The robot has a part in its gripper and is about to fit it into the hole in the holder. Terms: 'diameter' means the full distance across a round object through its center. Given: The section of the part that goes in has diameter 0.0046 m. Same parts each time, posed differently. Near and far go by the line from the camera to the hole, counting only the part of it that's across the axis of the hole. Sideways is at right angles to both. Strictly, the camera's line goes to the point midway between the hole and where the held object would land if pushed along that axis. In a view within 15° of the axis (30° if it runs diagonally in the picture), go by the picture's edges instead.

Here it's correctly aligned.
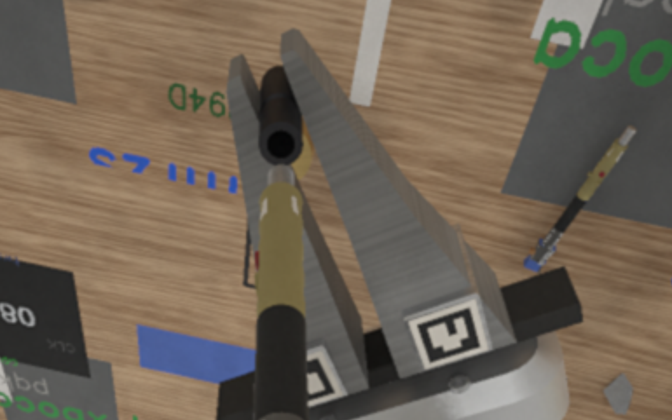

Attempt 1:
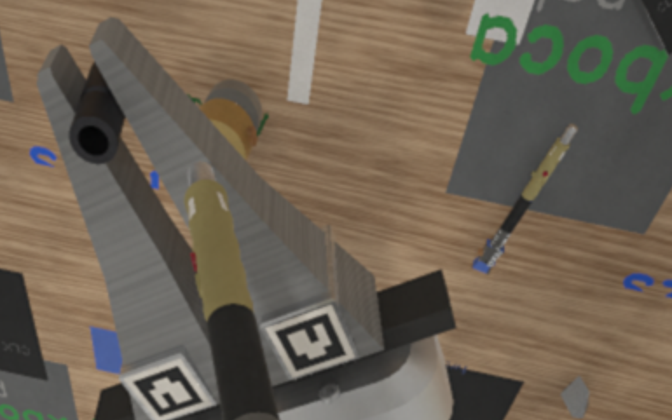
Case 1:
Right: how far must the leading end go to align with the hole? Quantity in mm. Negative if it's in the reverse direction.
-18.3

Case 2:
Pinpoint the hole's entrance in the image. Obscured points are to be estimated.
(93, 141)

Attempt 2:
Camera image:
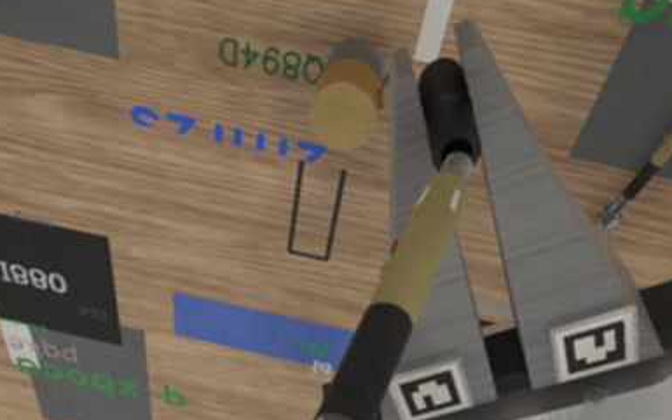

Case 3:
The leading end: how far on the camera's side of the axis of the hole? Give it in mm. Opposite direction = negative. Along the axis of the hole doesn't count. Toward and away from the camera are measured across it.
0.0

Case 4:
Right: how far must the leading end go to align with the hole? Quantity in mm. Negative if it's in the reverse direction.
0.1

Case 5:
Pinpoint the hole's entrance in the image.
(456, 153)

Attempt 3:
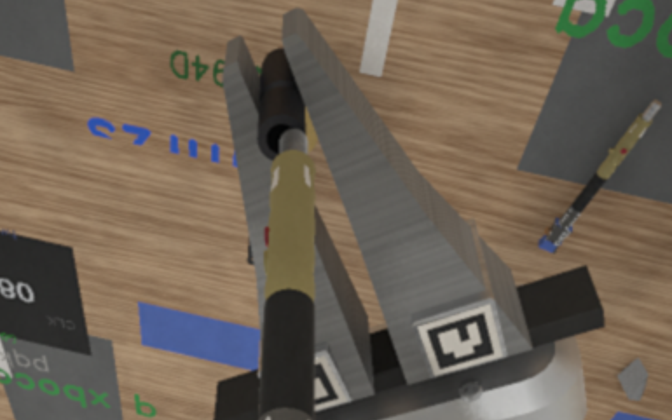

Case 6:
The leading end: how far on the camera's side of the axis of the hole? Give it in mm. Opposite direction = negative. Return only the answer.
-0.1

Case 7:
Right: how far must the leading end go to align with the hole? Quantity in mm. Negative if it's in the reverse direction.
-2.1

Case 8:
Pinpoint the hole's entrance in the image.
(281, 139)

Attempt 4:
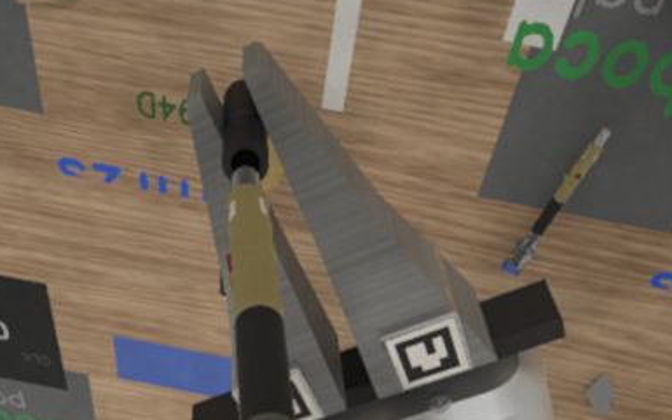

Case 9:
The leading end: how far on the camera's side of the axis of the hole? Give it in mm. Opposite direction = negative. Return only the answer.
-1.7

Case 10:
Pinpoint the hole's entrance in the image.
(245, 164)

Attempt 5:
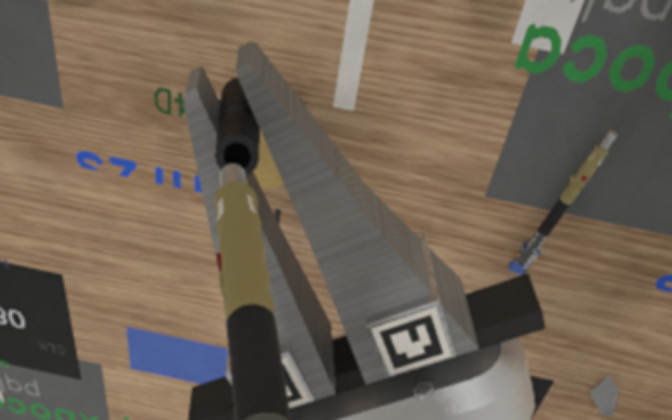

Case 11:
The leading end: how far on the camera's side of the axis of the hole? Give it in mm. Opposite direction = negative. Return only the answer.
2.7

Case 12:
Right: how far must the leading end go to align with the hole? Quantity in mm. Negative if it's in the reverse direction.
0.6

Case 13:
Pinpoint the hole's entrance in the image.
(237, 156)
